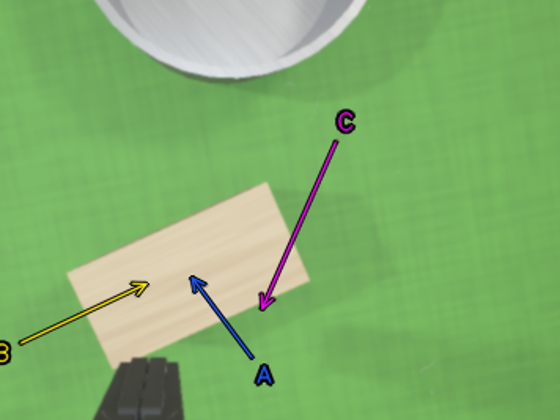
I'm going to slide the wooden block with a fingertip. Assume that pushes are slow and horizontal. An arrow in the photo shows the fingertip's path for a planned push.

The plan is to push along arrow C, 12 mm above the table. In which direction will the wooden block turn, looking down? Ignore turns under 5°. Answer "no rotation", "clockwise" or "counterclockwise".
clockwise
